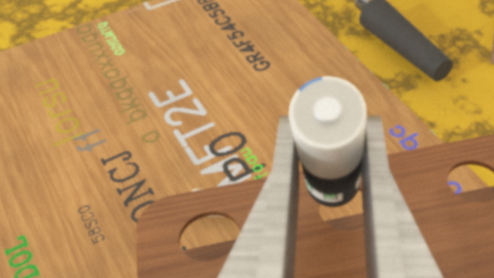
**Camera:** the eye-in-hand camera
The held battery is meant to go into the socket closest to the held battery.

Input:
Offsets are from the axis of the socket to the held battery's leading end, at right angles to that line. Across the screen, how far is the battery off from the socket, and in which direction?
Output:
4.1 mm to the left
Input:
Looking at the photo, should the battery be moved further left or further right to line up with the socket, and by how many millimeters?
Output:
Further right, 4.1 mm
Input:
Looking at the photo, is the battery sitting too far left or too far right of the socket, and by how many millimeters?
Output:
Too far left, 4.1 mm
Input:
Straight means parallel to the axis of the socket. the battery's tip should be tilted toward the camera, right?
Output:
yes
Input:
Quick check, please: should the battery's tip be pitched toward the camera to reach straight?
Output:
Yes
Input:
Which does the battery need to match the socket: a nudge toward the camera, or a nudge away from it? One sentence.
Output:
It needs a nudge toward the camera.
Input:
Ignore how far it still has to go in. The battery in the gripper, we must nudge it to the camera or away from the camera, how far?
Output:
To the camera, 1.2 mm.
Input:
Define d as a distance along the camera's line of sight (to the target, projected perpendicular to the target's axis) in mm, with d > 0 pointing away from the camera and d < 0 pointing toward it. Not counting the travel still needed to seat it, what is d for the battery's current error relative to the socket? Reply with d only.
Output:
1.2
